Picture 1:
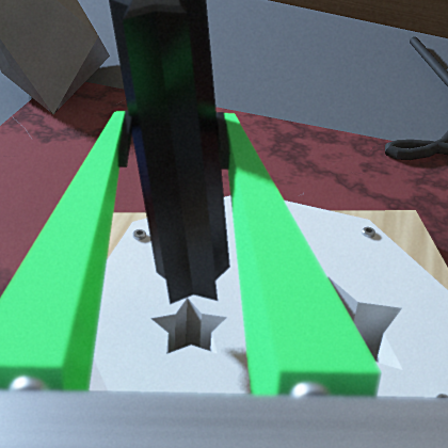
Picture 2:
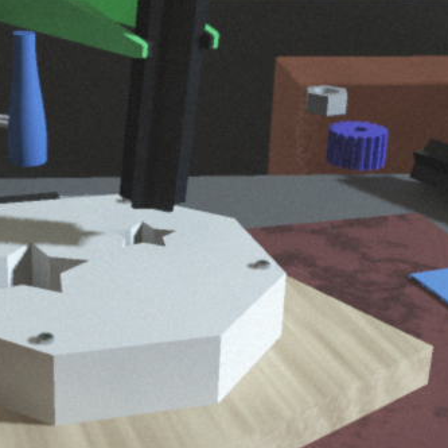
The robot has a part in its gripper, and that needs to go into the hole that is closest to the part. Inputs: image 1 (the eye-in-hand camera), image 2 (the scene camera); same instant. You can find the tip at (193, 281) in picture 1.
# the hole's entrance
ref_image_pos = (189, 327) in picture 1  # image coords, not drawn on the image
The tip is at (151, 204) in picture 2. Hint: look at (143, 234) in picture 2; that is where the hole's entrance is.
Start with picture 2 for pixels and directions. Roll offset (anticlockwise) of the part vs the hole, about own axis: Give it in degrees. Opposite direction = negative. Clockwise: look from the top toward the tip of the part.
-3
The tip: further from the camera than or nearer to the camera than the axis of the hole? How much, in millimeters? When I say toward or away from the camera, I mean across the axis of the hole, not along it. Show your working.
Picture 2: tip at (151, 204), hole at (143, 234)
Picture 1: tip at (193, 281), hole at (189, 327)
Let g be the gap along the axis, d the offset away from picture 2's camera, and s the offset to the right in picture 2
s ≈ 2.9 mm
In picture 2 it looks 10.7 mm out along the axis: 0.92 g + 0.39 d = 10.7
In picture 1 it looks 14.2 mm out along the axis: 0.68 g - 0.61 d + 0.4 s = 14.2
Solving: g = 14.1 mm, d = -5.7 mm
Final answer: Nearer, 5.7 mm
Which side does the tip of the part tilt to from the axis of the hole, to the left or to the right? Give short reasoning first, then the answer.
Tip at (151, 204)
50 mm back along its center line: (166, 64)
If it were straight, that would be at (154, 66)
The difference has a component of 12.2 px to the right
At about 2.94 px/mm, that's 12.2 / 2.94 = 4.1 mm
Its top leans asin(4.1 / 50) = 5° that way, so its tip points to the left
Final answer: Left
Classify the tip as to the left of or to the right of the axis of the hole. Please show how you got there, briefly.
Tip at (151, 204), hole at (143, 234)
Gap along the axis ≈ 14.1 mm
Pushed straight in, it lands at (151, 241)
Its miss has a component of 8.0 px to the right
Scale that way ≈ 2.73 px/mm
Offset = 8.0 / 2.73 = 2.9 mm
Final answer: Right
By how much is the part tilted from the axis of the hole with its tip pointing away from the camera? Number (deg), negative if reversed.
-6
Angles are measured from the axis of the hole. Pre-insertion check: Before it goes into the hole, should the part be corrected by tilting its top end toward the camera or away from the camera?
Its top end should be tilted 6° toward the camera.
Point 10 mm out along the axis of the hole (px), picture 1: (190, 304)
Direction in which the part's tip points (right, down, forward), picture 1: [0.11, 0.83, 0.55]
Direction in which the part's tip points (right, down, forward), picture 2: [-0.09, 0.95, 0.29]
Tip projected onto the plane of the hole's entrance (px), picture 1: (192, 312)
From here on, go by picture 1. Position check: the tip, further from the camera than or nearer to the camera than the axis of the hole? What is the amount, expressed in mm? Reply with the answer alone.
Further, 6.3 mm
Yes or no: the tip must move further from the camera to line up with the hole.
No
